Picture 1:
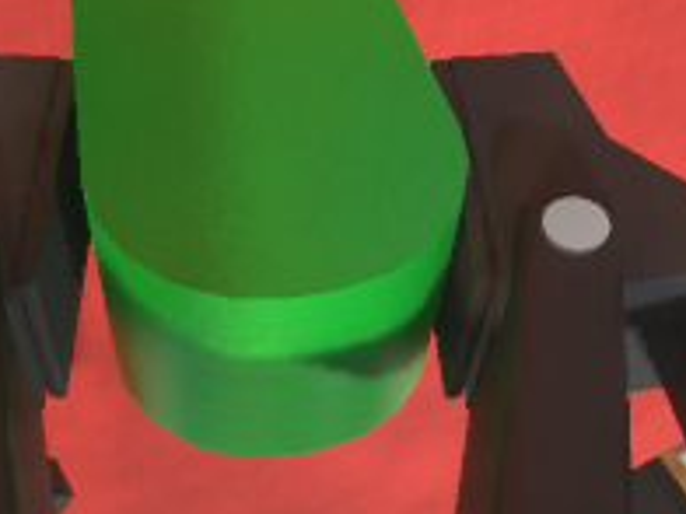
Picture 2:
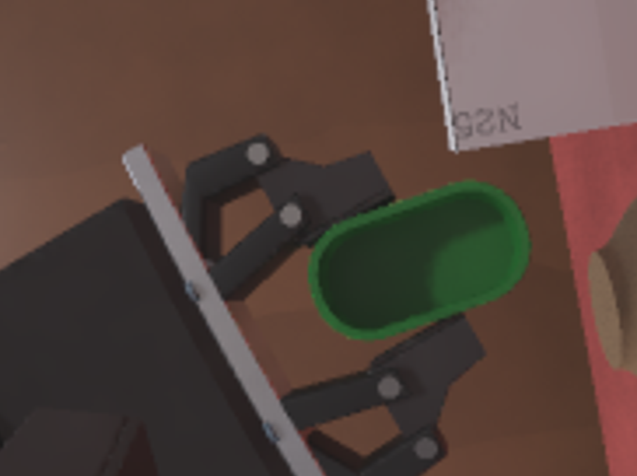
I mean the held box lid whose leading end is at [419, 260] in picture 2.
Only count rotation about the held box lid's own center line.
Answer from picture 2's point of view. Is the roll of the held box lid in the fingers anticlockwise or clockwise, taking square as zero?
clockwise
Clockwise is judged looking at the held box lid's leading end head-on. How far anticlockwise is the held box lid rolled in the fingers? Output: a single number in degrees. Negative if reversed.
-11
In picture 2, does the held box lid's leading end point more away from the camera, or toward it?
toward
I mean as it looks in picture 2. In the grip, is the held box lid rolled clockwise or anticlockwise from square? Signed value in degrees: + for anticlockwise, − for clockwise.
-11
